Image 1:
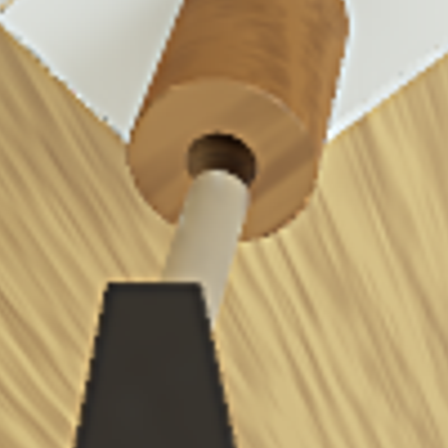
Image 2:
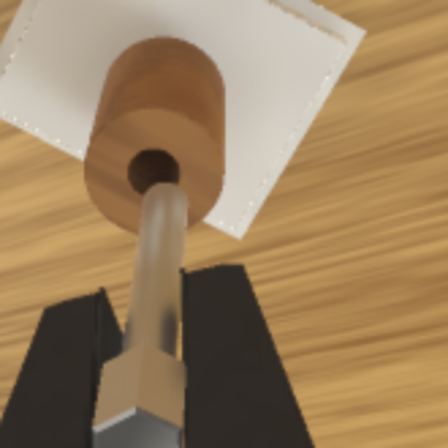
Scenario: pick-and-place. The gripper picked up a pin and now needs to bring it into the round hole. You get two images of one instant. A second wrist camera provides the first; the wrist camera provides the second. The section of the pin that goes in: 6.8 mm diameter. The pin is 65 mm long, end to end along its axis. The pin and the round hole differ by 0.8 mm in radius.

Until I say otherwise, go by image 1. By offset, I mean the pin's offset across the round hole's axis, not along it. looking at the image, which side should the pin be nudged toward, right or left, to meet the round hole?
left

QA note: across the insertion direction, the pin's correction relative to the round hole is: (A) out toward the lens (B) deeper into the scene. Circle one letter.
B

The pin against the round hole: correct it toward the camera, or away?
away
